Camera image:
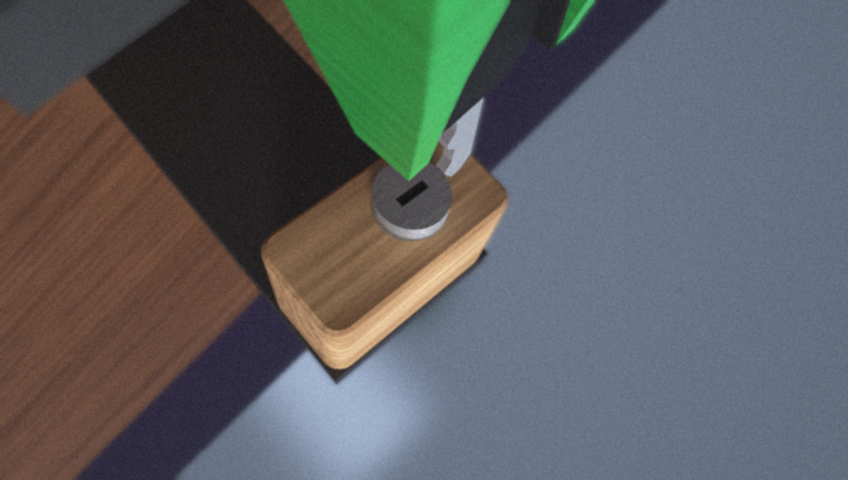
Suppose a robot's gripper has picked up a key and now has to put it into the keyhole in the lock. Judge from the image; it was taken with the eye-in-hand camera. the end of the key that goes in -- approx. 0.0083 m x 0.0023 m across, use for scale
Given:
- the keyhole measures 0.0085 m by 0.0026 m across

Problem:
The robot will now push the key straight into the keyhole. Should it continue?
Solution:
Not yet. Swing the key's rear end 3.9° to the right and 4.9° further from the camera, pivoting on its leading end. Roll it 4.0° clockwise, as seen from its rear end. Shift the key 6.8 mm to the left and 3.4 mm further from the camera. Then slide it straight in.
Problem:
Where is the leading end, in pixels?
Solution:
(451, 169)
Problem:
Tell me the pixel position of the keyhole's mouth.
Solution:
(412, 193)
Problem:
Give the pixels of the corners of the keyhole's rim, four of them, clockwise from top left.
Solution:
(395, 199), (422, 179), (429, 187), (402, 207)
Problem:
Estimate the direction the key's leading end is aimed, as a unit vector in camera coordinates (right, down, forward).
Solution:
[-0.04, 0.34, 0.94]
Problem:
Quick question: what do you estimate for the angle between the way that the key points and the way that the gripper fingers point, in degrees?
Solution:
2.2°
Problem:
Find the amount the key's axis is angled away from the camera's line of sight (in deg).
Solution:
27.0°
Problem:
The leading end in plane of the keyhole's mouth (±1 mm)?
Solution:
no
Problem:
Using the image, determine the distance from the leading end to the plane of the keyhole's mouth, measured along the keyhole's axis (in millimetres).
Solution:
20.5 mm
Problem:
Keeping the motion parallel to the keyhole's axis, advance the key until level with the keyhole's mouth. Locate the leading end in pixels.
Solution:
(436, 213)
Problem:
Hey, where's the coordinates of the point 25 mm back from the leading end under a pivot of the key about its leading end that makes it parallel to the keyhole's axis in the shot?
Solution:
(476, 92)
